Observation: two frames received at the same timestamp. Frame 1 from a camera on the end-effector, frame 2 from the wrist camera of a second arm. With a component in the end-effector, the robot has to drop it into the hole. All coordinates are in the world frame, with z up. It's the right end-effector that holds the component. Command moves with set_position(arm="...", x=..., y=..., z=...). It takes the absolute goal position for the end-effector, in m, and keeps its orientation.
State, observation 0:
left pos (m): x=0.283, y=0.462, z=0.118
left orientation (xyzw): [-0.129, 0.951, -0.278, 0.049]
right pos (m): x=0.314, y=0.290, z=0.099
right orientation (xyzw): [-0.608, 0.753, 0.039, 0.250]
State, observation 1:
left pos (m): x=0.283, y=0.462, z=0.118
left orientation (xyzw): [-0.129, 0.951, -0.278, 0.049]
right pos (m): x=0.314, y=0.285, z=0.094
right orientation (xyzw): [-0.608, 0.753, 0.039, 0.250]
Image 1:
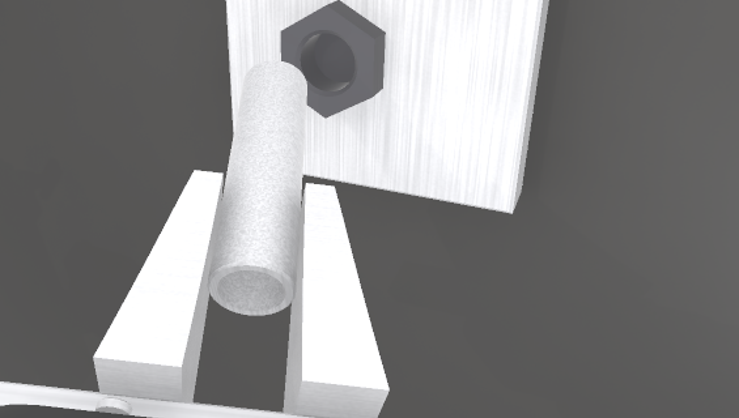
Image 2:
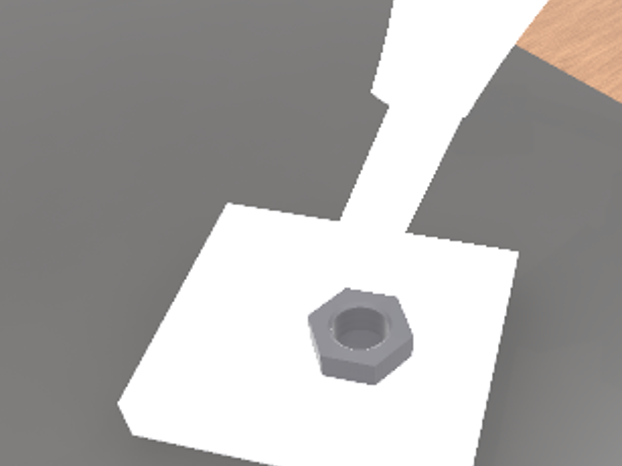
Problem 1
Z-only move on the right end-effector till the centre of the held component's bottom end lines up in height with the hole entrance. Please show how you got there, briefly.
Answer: Now at x=0.314, y=0.285, z=0.094
Move by x=0.000, y=0.000, z=-0.028
x: 0.314 + 0.000 = 0.314
y: 0.285 + 0.000 = 0.285
z: 0.094 - 0.028 = 0.066
Answer: set_position(arm="right", x=0.314, y=0.285, z=0.066)
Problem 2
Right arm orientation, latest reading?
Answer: [-0.608, 0.753, 0.039, 0.250]
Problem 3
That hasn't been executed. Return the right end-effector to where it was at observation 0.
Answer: set_position(arm="right", x=0.314, y=0.290, z=0.099)
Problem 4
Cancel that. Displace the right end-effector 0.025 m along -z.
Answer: set_position(arm="right", x=0.314, y=0.285, z=0.069)
